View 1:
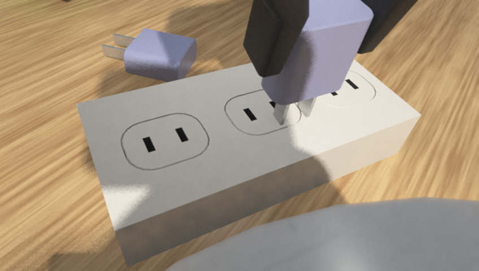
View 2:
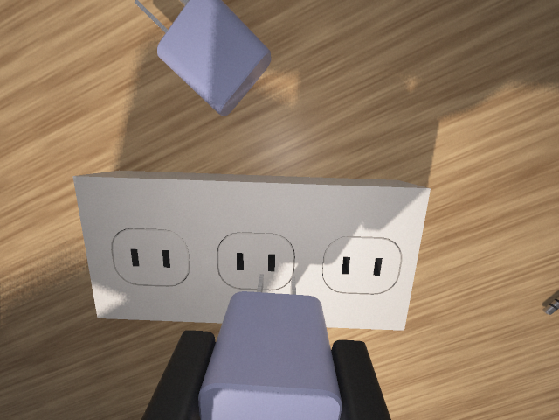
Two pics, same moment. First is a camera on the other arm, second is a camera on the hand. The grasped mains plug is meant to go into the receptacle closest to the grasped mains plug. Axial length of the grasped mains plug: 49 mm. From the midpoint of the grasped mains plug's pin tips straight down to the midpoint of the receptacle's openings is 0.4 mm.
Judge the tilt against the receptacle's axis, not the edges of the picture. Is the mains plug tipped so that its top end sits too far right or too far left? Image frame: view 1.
right
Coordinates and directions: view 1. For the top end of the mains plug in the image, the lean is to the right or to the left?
right
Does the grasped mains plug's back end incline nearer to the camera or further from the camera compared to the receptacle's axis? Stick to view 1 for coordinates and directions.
nearer
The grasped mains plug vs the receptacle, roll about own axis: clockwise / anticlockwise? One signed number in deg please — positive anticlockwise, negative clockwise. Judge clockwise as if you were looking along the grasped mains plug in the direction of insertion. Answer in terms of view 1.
-1
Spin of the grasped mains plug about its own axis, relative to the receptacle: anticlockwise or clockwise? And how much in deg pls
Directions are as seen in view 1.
1° clockwise
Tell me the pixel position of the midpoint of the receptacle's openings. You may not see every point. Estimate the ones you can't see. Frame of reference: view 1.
[263, 110]
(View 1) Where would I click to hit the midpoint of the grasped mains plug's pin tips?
[291, 116]
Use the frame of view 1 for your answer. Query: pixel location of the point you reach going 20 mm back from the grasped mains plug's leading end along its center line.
[303, 79]
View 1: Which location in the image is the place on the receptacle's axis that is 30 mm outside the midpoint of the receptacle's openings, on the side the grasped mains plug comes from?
[274, 48]
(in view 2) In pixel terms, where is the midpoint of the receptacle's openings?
[255, 262]
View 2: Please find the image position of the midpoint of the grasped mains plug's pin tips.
[277, 281]
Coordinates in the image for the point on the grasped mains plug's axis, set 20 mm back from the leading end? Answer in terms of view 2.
[275, 317]
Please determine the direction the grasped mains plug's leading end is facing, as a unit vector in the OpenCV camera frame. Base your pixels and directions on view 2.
[0.03, -0.31, 0.95]
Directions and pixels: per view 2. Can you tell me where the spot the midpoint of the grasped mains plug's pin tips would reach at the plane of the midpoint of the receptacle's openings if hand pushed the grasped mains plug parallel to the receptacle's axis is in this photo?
[277, 280]
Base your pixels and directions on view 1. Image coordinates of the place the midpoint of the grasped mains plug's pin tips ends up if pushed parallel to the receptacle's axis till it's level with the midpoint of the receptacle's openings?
[290, 116]
